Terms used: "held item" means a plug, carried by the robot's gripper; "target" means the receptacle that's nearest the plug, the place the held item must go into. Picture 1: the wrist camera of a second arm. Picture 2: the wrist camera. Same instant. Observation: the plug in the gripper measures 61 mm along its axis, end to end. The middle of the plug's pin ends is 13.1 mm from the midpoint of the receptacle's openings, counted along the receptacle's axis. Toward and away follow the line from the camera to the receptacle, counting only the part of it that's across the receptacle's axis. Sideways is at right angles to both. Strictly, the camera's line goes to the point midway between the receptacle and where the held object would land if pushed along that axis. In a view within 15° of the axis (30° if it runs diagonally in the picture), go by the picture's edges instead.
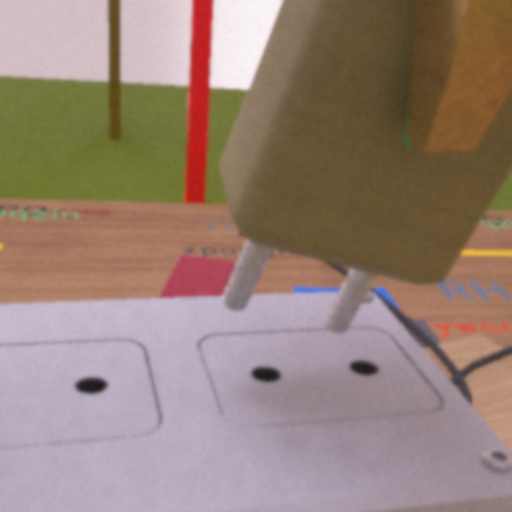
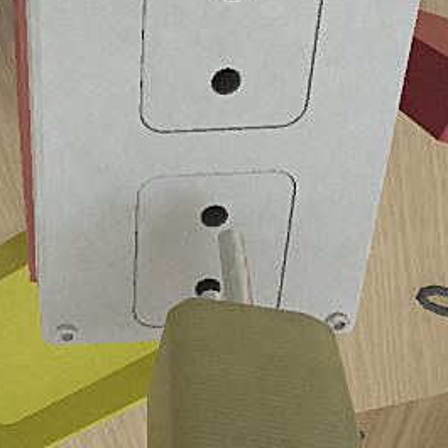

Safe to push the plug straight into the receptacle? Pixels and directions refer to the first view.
No. Tilt the plug's rear end 17° left and 6° to the far side, pivoting on its tip. Turn it 3° counterclockwise, as seen from its rear end. Move the plug 6.5 mm right and 5.4 mm to the far side. Then push it straight in.
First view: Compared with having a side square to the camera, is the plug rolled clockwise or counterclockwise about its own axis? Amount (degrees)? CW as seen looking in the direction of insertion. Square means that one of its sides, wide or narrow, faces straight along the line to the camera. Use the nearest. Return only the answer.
Counterclockwise, 25°
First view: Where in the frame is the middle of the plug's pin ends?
[284, 316]
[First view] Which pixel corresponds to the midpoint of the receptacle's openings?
[315, 370]
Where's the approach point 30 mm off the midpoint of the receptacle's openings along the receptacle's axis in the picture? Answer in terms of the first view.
[335, 216]
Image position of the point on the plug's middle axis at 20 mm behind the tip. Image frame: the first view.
[332, 218]
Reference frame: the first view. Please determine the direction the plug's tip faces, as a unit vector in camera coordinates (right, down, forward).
[-0.37, 0.77, 0.52]
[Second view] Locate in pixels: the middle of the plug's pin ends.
[220, 266]
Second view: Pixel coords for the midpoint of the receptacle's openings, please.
[210, 253]
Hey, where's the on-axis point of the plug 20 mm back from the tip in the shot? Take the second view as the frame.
[231, 371]
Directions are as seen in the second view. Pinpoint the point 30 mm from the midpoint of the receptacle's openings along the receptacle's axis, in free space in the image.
[266, 372]
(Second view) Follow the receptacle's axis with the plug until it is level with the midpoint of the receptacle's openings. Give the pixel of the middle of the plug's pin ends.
[200, 223]
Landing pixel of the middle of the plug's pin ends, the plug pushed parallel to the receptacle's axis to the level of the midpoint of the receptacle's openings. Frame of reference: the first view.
[278, 381]
